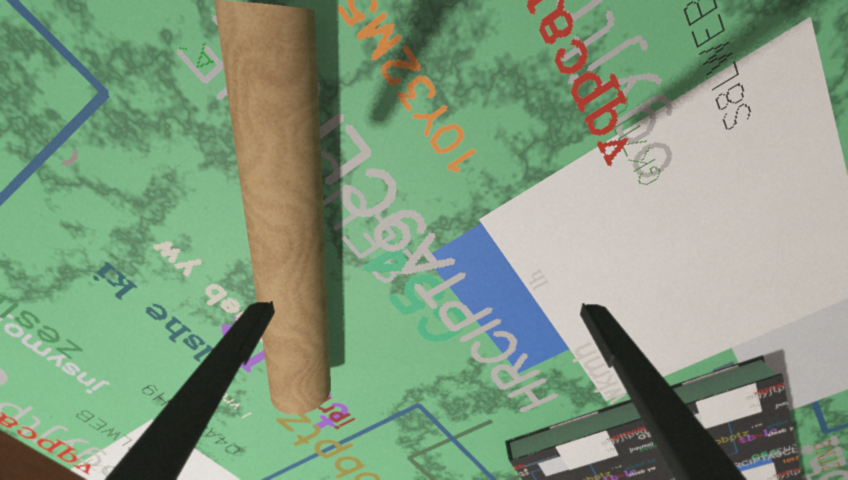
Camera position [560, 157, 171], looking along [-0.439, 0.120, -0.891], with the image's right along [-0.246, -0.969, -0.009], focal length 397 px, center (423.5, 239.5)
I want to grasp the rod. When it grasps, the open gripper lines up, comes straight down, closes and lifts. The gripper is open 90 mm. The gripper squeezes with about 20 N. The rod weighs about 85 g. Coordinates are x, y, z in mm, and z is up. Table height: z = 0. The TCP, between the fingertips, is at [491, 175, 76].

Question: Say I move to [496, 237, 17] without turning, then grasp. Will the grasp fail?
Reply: No.

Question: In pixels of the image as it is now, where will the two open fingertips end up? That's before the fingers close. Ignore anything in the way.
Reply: [184, 243] and [389, 244]

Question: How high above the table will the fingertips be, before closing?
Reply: 17 mm

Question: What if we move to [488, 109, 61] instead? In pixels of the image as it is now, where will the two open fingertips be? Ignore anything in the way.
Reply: [488, 244] and [778, 245]

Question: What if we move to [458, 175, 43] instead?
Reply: [336, 322] and [558, 323]
